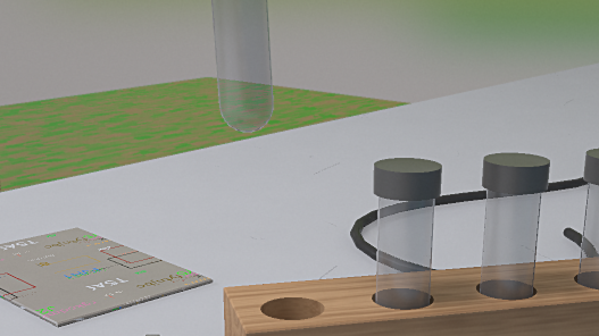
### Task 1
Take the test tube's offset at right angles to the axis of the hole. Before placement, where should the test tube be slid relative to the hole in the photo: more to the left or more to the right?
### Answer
It should be slid more to the right.
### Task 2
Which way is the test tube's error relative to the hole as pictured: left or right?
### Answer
Left
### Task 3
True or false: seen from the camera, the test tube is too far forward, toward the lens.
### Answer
False
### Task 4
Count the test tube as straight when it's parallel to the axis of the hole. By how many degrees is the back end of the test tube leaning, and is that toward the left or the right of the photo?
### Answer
2.7°, toward the left.
